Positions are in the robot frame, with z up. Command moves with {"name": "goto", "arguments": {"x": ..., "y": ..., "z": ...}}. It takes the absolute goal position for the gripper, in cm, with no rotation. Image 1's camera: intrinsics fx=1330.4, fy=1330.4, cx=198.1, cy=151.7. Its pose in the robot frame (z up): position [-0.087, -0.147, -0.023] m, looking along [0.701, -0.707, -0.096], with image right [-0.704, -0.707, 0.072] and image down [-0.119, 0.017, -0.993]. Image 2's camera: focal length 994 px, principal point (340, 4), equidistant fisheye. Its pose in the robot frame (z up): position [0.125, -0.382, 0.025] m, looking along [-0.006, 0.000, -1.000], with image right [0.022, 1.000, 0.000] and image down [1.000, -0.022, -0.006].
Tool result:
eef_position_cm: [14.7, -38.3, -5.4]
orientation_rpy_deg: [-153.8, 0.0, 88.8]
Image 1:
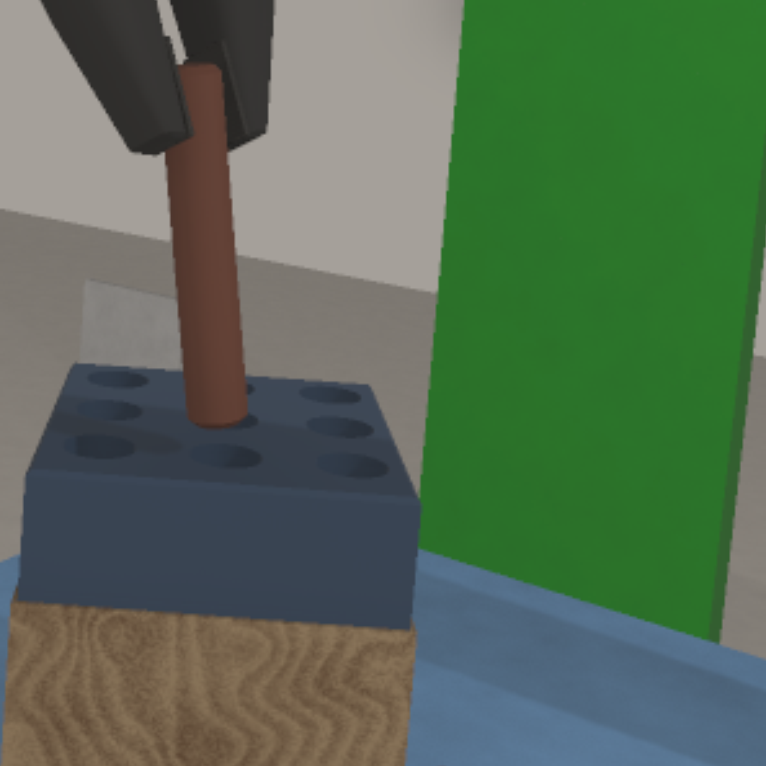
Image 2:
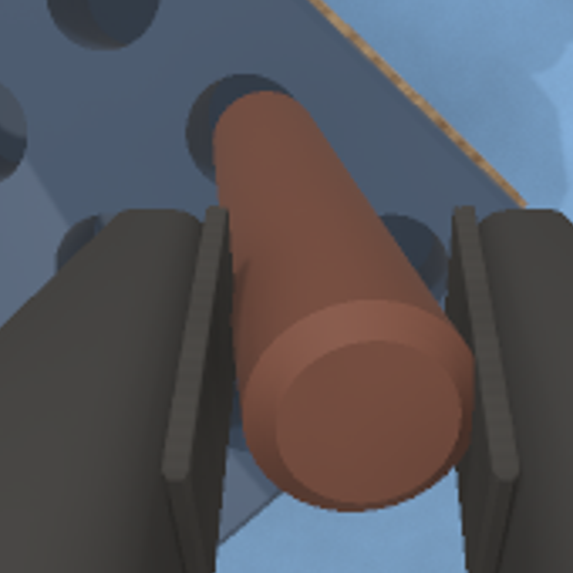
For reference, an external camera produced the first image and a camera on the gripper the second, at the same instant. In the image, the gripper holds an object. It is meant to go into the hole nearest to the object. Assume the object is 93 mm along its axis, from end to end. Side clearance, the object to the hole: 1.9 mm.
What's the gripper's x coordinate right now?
14.7
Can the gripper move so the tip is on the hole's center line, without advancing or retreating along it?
{"name": "goto", "arguments": {"x": 14.7, "y": -38.7, "z": -5.4}}
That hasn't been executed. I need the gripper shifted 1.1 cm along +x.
{"name": "goto", "arguments": {"x": 15.8, "y": -38.3, "z": -5.4}}
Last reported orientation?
[-153.8, 0.0, 88.8]
